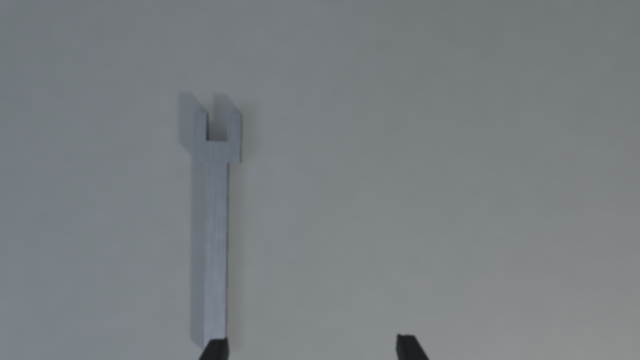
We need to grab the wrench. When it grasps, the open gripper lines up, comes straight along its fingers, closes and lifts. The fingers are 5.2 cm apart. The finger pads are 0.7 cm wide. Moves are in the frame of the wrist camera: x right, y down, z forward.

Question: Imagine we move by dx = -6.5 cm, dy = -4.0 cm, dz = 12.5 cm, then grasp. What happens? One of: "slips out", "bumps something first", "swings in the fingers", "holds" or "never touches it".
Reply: never touches it
